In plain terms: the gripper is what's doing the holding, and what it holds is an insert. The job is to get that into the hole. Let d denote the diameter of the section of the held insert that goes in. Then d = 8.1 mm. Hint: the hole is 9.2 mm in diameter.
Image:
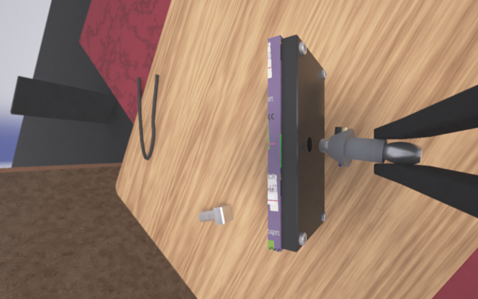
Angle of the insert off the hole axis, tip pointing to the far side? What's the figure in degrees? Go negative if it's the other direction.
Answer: 9
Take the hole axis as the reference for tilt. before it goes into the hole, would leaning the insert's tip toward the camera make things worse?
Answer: no
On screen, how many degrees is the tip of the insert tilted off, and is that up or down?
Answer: 6°, up
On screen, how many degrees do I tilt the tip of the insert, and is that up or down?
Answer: 6°, down
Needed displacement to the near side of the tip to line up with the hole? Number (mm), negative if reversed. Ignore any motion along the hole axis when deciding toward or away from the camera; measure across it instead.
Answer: 3.3
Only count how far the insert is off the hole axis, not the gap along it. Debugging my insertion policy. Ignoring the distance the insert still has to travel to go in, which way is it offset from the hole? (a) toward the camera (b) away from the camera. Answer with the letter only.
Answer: b
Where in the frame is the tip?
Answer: (321, 145)
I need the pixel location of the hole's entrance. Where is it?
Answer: (309, 144)
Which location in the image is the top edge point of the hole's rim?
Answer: (309, 136)
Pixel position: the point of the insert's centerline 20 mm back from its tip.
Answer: (357, 148)
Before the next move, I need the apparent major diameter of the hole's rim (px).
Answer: 15
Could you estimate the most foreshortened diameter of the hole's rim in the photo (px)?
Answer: 5
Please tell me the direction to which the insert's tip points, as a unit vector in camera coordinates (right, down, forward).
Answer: [-0.76, -0.11, 0.64]
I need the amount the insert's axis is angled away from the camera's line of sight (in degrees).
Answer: 66
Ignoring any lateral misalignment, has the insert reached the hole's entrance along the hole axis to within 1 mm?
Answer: No
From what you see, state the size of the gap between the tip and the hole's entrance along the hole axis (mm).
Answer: 6.3
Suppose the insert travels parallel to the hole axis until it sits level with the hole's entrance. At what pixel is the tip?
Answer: (311, 145)
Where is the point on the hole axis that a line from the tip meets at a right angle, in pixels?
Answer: (320, 144)
